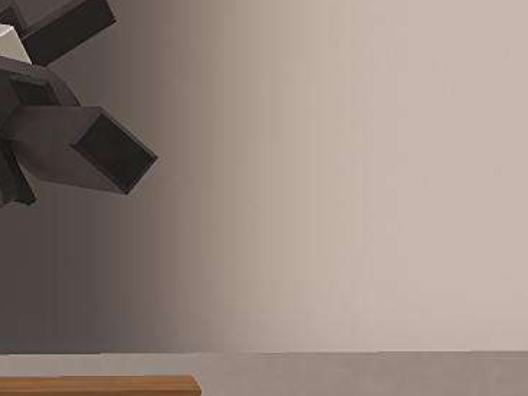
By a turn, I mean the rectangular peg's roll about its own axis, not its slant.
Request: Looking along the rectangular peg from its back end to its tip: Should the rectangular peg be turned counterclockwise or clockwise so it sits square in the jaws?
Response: counterclockwise
